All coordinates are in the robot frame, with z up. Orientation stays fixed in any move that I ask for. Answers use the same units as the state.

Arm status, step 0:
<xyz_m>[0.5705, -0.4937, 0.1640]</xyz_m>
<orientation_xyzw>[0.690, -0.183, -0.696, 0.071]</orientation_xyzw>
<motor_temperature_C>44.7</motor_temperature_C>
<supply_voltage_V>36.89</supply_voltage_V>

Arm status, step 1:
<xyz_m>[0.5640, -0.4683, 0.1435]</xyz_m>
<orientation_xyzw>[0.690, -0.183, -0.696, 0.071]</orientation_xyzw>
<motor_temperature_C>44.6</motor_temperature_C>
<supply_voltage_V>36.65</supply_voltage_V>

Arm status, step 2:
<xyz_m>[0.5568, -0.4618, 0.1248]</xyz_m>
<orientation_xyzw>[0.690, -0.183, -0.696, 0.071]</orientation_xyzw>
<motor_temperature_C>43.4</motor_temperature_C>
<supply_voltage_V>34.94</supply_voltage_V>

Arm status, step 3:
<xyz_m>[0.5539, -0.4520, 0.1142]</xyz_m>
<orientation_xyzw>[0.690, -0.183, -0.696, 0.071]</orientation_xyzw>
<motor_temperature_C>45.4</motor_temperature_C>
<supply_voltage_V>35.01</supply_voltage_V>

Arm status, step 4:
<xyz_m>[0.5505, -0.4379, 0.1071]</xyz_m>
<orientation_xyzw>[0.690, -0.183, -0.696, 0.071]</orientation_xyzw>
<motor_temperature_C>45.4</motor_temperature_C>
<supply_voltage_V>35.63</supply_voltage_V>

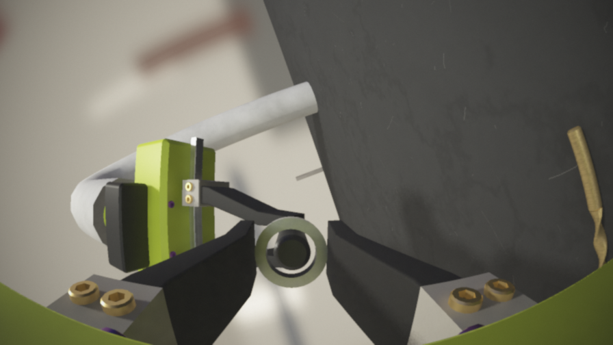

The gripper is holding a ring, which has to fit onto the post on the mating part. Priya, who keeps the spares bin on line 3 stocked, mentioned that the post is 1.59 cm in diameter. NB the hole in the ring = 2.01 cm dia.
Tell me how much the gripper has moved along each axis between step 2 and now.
[-0.0063, 0.0239, -0.0177]
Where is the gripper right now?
[0.5505, -0.4379, 0.1071]
